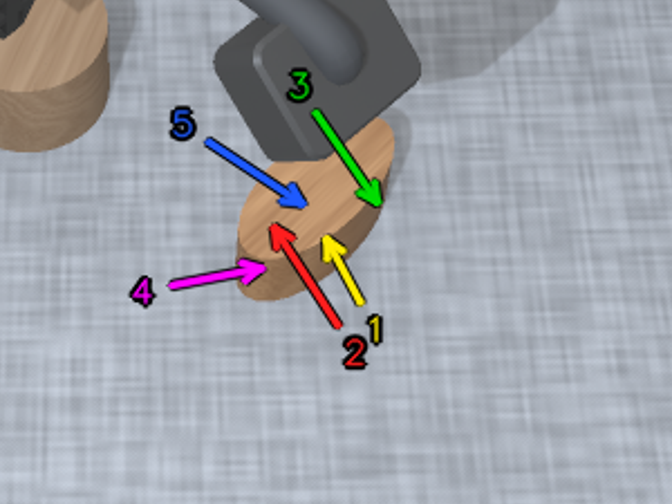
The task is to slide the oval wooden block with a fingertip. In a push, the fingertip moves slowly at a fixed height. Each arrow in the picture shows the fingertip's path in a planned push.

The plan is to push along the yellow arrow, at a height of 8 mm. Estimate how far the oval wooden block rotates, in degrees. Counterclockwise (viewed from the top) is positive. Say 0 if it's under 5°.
0
